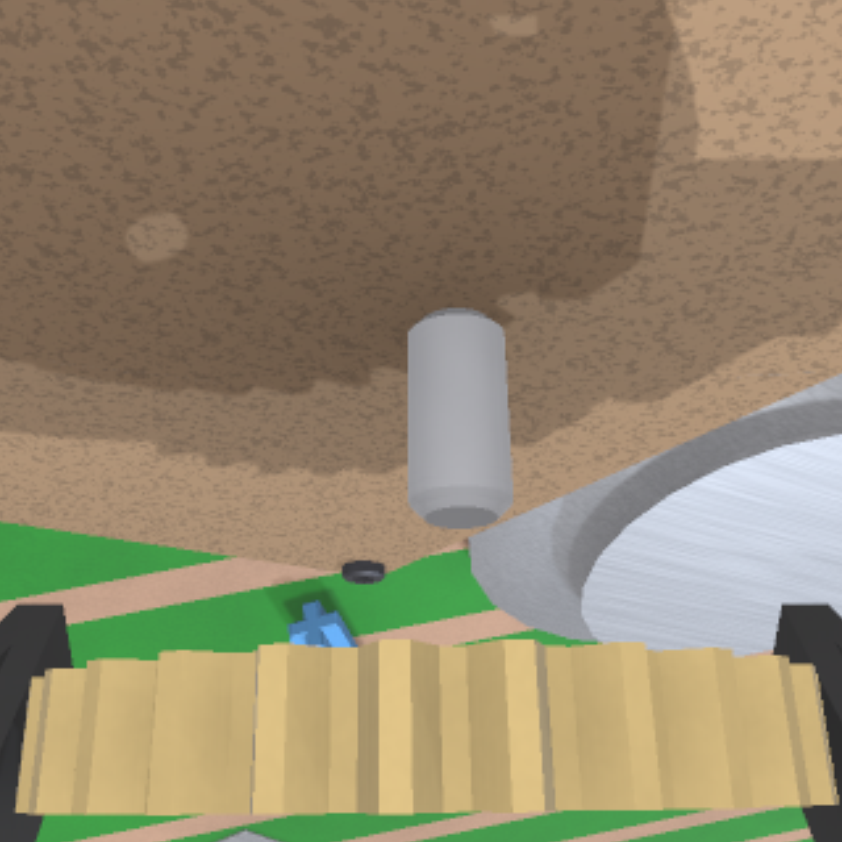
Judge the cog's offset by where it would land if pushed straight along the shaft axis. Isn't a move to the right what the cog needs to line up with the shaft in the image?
Yes
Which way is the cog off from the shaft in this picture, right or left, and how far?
Left, 3 mm
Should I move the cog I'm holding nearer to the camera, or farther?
I should move it farther.
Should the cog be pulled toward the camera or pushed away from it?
pushed
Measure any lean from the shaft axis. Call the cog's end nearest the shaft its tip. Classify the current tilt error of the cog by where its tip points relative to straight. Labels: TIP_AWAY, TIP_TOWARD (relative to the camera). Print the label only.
TIP_TOWARD
